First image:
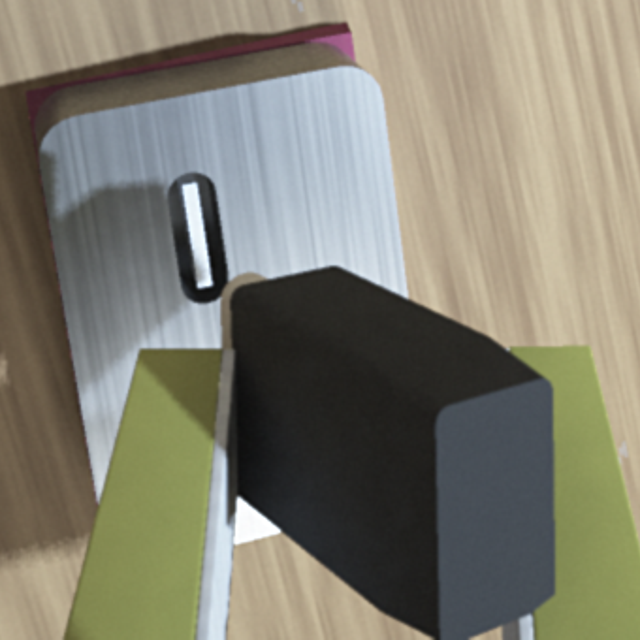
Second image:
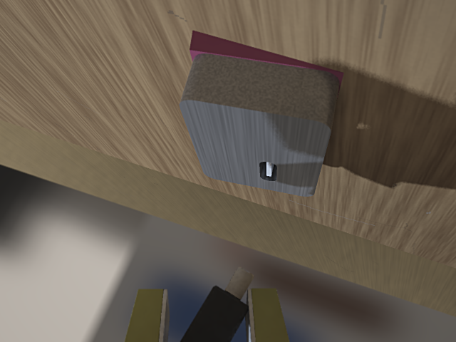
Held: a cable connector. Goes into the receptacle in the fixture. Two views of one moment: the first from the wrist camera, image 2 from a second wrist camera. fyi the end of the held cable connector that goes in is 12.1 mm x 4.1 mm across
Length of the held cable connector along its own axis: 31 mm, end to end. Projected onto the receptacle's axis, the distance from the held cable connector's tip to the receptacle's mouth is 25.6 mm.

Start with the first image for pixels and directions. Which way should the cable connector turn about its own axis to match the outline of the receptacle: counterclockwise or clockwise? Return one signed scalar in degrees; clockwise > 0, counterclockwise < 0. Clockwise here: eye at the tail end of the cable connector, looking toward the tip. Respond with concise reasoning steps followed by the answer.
Across its tip, its midline runs from [243, 272] to [248, 432]
Matched to the receptacle, that would run from [233, 275] to [257, 429]
So it's rolled about 7° clockwise
Answer: -7
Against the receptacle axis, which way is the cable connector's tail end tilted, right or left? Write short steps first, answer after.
Tip at [245, 352]
30 mm back along its center line: [492, 506]
If it were straight, that would be at [338, 575]
The difference has a component of 170.5 px right
At about 18.48 px/mm, that's 170.5 / 18.48 = 9.2 mm
Its tail end leans asin(9.2 / 30) = 18° that way, so its tip points left
Answer: Right
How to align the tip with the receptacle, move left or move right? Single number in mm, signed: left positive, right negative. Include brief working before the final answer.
Tip at [245, 352], receptacle at [198, 238]
Gap along the axis ≈ 25.6 mm
Pushed straight in, it lands at [198, 238]
Its miss has a component of 0.2 px left
Scale that way ≈ 11.48 px/mm
Offset = 0.2 / 11.48 = 0.0 mm
Answer: 0.0
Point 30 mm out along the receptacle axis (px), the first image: [256, 377]
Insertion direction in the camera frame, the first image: [-0.28, -0.15, 0.95]
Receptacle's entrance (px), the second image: [268, 171]
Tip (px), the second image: [245, 272]
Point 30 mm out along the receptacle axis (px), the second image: [241, 291]
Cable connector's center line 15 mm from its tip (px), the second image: [211, 331]
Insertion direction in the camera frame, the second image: [0.23, -0.91, 0.35]
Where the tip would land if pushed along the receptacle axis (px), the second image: [268, 171]
